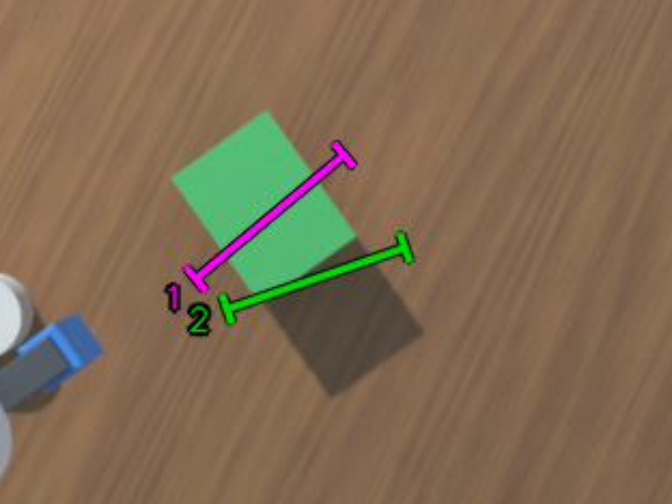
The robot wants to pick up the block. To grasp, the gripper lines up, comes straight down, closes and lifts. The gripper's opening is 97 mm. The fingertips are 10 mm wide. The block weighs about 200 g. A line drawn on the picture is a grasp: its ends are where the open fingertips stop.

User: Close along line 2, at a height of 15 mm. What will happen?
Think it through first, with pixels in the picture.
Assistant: Open fingertips: [227, 309] and [404, 247]
Way in: clear.
The fingers overlap it by 37 mm from their tips.
They meet a corner or a slope.
That's too steep for friction to hold.
Answer: It slips out as the fingers close.
